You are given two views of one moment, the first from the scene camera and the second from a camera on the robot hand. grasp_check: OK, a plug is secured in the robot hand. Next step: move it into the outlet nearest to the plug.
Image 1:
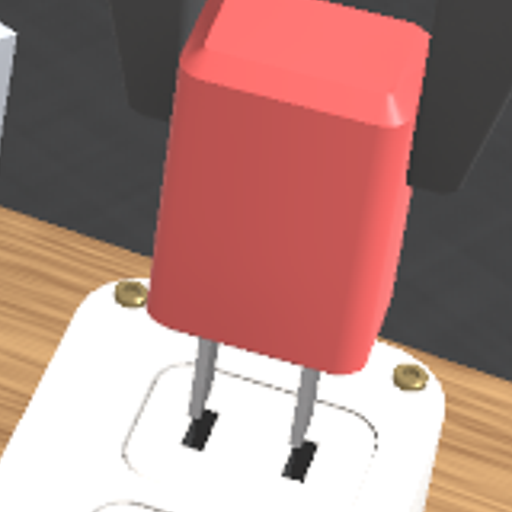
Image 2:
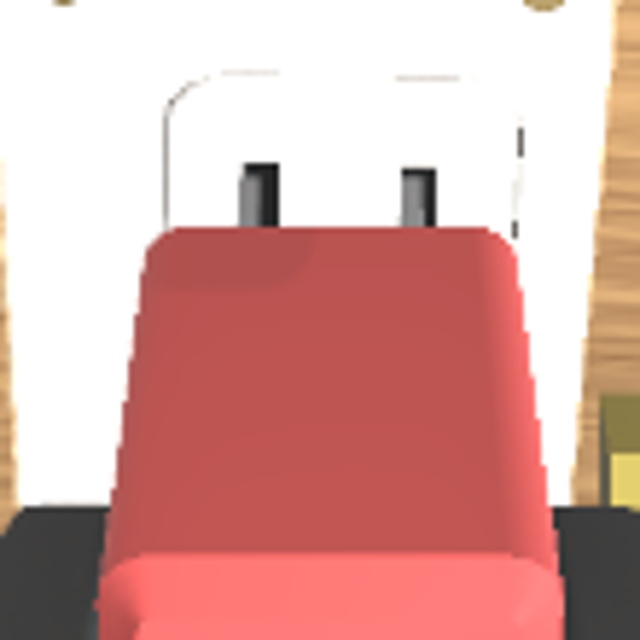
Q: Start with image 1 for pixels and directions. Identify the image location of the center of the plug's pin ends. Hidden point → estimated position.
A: [249, 418]
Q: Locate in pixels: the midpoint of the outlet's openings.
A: [249, 444]
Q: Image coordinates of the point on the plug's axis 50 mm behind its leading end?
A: [301, 101]
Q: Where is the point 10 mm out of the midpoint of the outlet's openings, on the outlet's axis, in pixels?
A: [260, 384]
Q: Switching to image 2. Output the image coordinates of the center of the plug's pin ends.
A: [330, 209]
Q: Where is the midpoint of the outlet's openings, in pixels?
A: [339, 205]
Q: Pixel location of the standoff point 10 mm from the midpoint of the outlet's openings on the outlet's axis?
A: [340, 268]
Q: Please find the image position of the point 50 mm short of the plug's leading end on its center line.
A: [329, 611]
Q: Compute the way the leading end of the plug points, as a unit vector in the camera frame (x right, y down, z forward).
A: [0.02, -0.53, 0.85]
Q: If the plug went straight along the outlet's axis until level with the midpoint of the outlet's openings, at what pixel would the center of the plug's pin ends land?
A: [330, 191]
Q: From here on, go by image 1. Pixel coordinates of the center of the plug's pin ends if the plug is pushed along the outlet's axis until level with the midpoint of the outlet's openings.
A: [246, 435]
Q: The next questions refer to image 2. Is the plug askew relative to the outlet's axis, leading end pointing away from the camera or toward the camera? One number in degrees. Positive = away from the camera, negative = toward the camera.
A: 0
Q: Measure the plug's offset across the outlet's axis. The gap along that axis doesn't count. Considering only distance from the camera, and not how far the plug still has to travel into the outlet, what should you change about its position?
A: Move it farther from the camera
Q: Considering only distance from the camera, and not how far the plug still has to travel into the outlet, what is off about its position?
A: It is too close to the camera
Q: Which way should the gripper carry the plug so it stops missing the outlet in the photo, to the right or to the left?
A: It should carry it to the right.
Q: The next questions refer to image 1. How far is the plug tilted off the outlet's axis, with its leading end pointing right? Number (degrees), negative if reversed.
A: 0
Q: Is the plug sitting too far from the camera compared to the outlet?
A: Yes
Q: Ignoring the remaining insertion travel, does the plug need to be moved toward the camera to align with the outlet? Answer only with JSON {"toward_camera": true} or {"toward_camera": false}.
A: {"toward_camera": true}
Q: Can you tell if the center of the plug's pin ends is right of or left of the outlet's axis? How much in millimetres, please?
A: left, 1 mm
